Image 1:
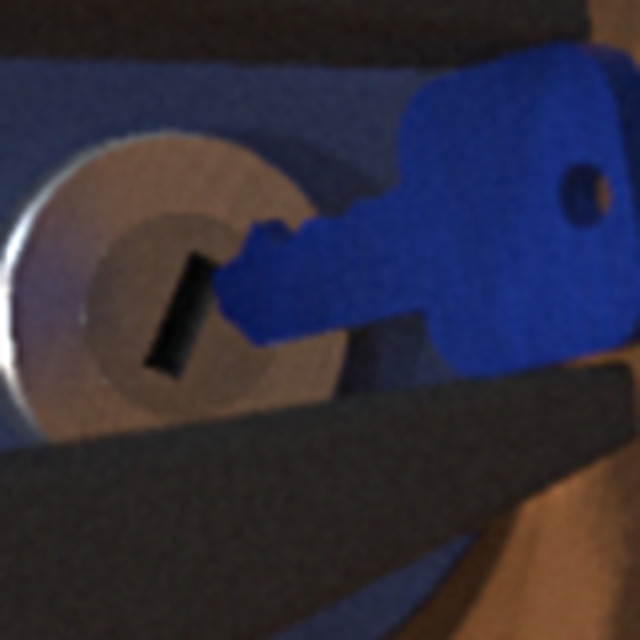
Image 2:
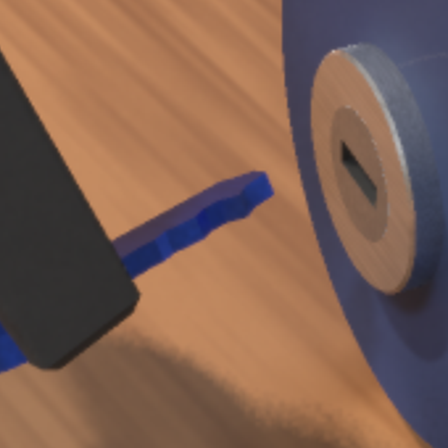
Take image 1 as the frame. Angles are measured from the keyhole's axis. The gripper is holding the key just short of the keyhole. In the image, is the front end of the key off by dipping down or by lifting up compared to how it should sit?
down
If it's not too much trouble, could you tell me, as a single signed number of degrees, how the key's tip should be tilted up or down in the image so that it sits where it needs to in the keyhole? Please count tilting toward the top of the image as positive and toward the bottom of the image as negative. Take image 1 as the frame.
+7.3°
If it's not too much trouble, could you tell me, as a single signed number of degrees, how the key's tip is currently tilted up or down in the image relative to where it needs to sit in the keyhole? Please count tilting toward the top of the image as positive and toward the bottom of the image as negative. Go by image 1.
-7.3°
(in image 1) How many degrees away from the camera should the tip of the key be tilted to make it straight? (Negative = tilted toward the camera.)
11.3°
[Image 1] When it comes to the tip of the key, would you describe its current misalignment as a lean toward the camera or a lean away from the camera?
Toward
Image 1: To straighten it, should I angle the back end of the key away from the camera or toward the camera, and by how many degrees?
Toward the camera, 11.3 degrees
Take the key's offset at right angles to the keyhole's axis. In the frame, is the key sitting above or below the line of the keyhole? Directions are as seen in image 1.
Above
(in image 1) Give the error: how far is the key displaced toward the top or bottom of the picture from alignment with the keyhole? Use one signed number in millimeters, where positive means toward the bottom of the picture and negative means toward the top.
-1.4 mm
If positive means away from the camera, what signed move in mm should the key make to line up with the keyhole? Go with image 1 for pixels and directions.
+2.1 mm
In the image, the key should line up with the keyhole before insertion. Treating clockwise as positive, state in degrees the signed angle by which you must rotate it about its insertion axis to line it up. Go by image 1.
+29.6°
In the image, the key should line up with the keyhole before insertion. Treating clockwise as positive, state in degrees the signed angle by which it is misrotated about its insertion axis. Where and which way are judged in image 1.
-29.6°
